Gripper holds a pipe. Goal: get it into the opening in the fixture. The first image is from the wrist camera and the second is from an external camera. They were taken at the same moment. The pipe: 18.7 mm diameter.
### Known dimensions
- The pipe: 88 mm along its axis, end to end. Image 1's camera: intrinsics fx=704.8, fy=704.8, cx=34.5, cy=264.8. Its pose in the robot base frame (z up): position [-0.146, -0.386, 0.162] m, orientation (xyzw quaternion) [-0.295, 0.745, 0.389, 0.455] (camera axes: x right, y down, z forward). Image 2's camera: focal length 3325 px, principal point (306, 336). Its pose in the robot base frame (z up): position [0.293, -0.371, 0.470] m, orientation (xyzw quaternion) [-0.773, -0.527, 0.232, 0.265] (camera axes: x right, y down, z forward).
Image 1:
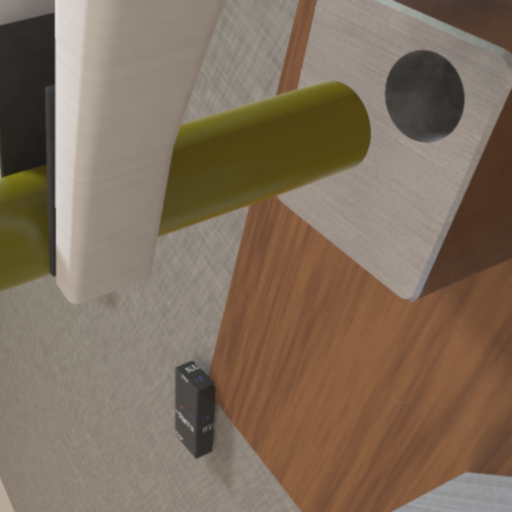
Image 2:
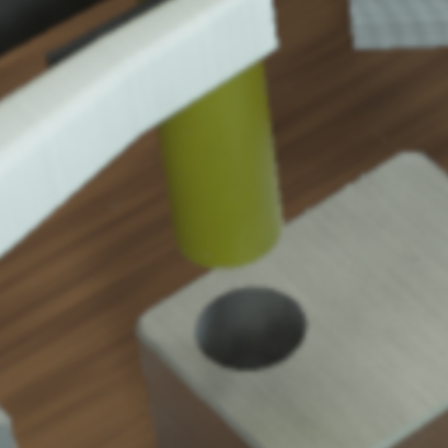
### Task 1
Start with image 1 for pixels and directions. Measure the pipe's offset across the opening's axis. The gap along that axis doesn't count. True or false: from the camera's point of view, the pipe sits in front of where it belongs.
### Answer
True
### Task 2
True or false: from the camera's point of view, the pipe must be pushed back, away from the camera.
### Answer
True
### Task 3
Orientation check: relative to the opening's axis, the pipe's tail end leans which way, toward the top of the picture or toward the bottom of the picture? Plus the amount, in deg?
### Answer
0°
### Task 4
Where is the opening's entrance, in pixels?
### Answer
(422, 97)
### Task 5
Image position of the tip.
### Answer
(334, 126)
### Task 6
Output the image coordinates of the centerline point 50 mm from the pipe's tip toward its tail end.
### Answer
(117, 197)
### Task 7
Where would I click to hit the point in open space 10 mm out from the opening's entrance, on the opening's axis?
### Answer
(386, 108)
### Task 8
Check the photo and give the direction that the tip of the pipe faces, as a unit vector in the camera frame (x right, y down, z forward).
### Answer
[0.91, -0.31, 0.28]
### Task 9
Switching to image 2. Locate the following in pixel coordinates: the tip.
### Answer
(228, 228)
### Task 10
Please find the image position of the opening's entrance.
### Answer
(250, 328)
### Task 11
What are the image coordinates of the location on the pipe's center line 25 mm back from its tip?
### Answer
(213, 125)
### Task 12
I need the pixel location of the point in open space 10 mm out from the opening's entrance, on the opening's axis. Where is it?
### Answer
(245, 290)
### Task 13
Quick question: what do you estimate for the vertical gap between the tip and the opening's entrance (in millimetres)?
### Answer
25 mm
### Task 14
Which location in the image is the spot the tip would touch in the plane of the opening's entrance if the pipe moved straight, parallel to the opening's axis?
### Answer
(242, 326)
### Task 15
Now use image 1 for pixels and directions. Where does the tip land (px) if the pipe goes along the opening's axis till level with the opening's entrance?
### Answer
(428, 96)
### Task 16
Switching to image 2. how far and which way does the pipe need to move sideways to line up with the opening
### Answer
1 mm right
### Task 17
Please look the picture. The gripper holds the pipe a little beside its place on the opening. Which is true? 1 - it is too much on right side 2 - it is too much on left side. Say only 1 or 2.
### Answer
2
